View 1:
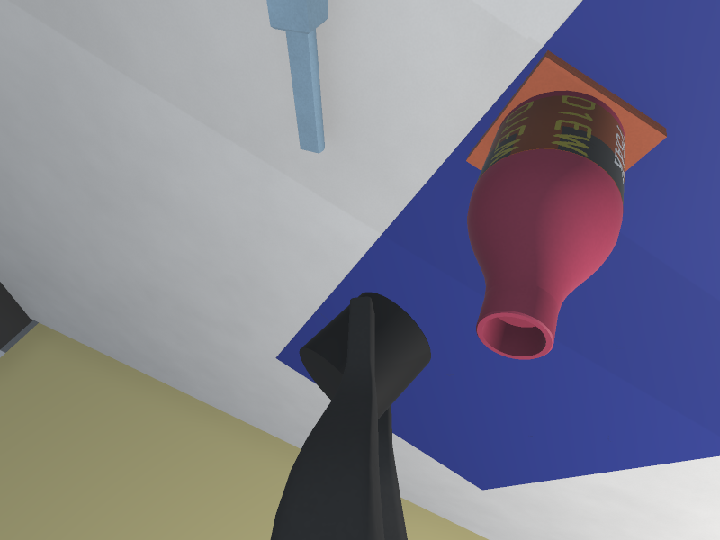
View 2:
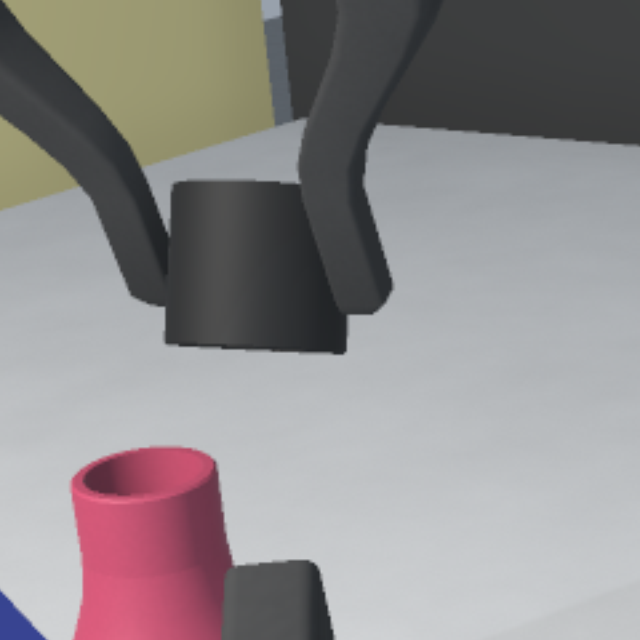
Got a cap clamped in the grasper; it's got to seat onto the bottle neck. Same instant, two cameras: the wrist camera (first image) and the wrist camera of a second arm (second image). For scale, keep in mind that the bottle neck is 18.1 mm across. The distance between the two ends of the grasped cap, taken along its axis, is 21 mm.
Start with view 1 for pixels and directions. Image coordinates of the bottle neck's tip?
(513, 337)
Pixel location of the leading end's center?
(393, 328)
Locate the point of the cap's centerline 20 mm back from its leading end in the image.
(337, 384)
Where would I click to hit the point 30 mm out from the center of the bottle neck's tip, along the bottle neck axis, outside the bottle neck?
(486, 454)
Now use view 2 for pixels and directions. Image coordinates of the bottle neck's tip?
(143, 472)
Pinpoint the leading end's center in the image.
(255, 349)
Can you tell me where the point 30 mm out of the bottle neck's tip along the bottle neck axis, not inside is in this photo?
(108, 232)
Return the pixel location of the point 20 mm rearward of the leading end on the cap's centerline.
(262, 197)
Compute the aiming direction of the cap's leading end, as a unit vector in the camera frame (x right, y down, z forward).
[-0.05, 1.00, 0.05]
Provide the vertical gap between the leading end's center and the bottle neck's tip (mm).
6.4 mm
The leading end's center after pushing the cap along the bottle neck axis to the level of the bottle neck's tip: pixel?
(260, 395)
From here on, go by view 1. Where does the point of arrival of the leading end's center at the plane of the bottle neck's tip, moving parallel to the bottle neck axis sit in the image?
(401, 310)
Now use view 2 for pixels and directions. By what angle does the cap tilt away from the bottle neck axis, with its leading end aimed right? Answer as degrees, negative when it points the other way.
-10
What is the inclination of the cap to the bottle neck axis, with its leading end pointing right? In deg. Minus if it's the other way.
-10
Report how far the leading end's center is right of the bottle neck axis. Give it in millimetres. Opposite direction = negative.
16.0
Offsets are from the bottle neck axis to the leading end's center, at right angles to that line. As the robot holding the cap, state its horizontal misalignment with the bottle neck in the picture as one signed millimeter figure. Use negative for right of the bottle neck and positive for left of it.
-16.0 mm
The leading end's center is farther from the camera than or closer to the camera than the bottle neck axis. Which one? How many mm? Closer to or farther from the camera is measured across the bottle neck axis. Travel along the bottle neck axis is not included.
Farther, 23.3 mm
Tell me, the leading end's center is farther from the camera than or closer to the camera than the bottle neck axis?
Farther
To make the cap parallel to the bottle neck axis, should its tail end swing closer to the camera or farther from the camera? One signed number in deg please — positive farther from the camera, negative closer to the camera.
-18
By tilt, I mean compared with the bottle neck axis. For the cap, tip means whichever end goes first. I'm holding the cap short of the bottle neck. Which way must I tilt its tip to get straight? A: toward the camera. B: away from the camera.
B
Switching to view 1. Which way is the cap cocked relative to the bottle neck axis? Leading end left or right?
Right
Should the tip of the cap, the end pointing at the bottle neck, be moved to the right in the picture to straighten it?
No
